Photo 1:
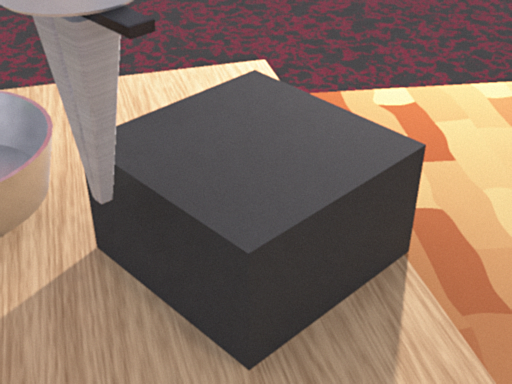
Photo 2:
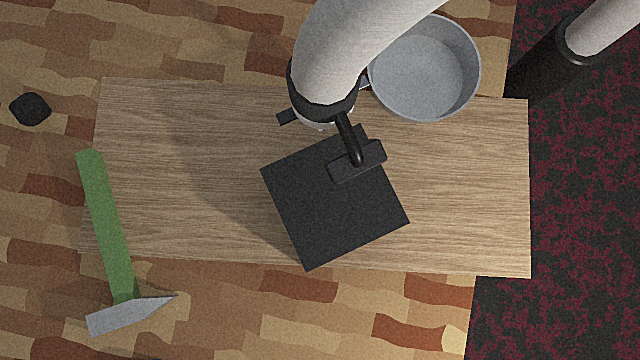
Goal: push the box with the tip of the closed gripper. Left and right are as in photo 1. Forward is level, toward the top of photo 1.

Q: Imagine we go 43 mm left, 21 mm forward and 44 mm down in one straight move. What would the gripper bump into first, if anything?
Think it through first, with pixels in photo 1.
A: Path of the gripper's tip: [103, 200] to [49, 238]
Height above the table: 73 mm to 28 mm
Nothing is in the way.
Answer: Nothing
